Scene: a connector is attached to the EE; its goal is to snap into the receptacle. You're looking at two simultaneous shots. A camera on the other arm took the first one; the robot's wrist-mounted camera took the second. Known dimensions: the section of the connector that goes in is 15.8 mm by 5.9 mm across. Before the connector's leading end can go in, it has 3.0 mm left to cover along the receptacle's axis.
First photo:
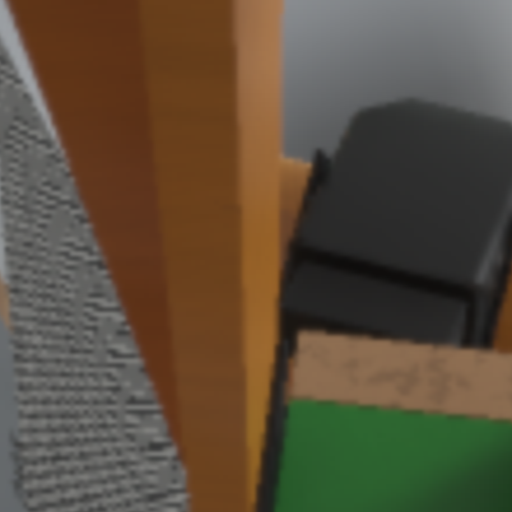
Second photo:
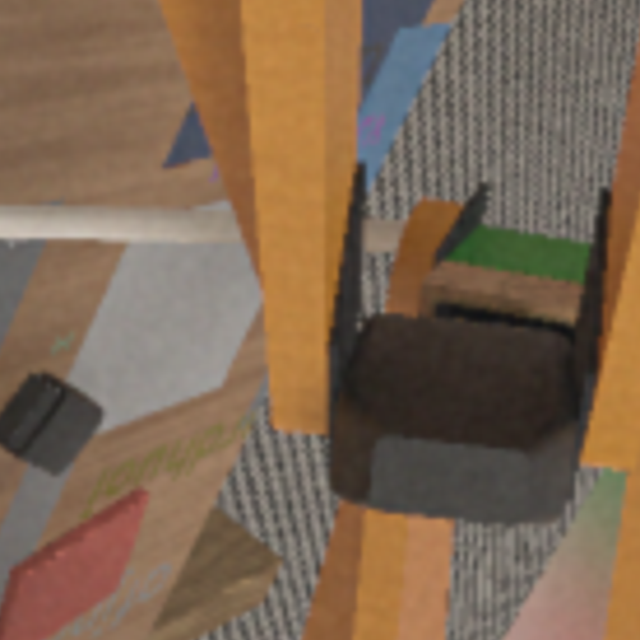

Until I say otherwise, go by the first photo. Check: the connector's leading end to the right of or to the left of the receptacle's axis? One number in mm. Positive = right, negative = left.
-4
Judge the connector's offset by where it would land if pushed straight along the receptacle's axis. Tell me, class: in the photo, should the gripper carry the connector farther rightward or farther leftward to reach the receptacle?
It should carry it farther rightward.
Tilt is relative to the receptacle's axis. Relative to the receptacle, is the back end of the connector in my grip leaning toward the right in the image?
Yes
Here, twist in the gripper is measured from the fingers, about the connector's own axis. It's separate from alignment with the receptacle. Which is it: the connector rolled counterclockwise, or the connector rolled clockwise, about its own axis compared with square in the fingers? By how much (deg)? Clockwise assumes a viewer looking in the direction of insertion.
0°
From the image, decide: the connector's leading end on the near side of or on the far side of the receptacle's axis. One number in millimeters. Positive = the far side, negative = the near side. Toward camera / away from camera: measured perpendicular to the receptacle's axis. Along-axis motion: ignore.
0
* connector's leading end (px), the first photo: (359, 353)
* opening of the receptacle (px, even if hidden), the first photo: (405, 382)
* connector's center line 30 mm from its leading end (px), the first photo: (443, 165)
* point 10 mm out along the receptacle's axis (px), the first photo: (412, 307)
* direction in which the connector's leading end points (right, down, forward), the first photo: [-0.27, 0.69, -0.68]
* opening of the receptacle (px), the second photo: (517, 348)
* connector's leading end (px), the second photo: (464, 351)
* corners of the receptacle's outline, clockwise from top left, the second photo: (435, 300), (608, 330), (599, 397), (428, 366)
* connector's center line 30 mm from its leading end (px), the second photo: (452, 458)
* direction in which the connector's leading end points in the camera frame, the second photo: [0.04, -0.28, 0.96]
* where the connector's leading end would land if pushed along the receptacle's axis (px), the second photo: (471, 342)
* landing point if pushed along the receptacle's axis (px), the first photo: (357, 375)
